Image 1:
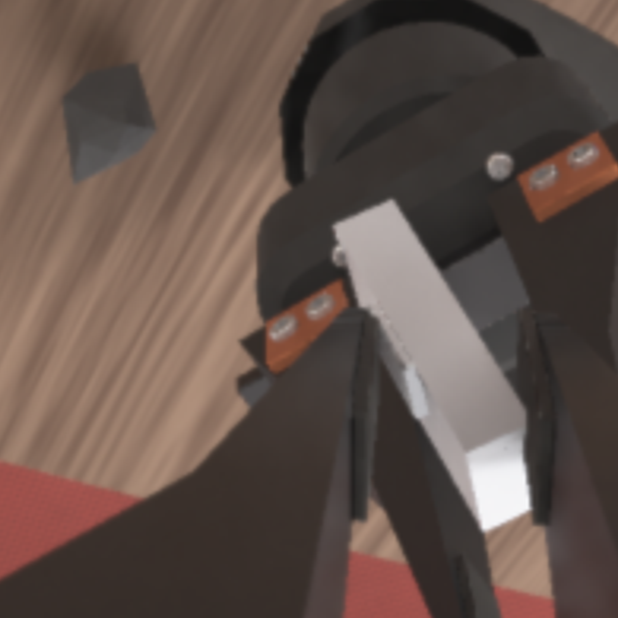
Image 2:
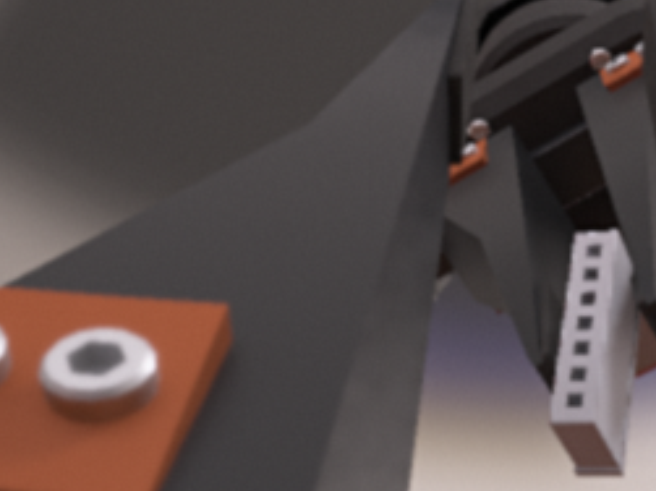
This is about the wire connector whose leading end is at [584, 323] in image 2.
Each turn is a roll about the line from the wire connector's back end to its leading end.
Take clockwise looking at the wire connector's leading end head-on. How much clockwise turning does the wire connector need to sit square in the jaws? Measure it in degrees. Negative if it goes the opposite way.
-26
